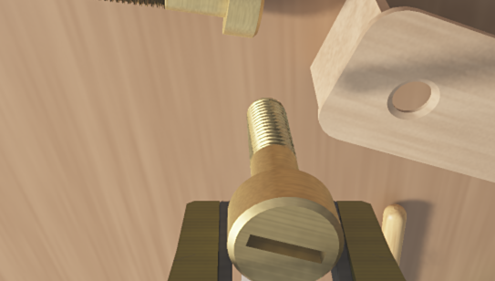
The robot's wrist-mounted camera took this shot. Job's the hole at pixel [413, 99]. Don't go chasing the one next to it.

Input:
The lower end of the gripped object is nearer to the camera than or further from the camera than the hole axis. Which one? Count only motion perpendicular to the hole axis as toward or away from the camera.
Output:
Nearer
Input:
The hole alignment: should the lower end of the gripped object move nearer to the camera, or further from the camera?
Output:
Further
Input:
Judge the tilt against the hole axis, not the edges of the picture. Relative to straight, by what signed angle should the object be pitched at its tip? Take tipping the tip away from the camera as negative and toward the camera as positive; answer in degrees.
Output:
+12.2°
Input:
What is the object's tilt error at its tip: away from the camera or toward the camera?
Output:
The tip is off by 12.2° away from the camera.
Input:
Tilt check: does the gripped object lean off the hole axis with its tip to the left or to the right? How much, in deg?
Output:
4.6° left
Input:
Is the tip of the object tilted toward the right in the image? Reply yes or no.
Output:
no
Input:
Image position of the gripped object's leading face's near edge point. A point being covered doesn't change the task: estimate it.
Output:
x=260, y=98
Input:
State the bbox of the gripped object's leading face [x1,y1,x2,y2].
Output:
[247, 97, 285, 131]
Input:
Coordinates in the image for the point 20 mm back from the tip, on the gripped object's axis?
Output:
x=274, y=168
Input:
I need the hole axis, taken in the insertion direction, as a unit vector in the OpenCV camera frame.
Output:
[0.00, -0.63, 0.78]
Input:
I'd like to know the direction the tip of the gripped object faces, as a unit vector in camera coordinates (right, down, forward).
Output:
[0.00, -0.44, 0.90]
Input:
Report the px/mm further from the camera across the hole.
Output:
3.4
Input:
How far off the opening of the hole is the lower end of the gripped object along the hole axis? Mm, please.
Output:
10.5 mm
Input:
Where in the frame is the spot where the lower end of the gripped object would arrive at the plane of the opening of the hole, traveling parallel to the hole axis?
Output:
x=263, y=83
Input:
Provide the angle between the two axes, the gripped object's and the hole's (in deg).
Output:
13.1
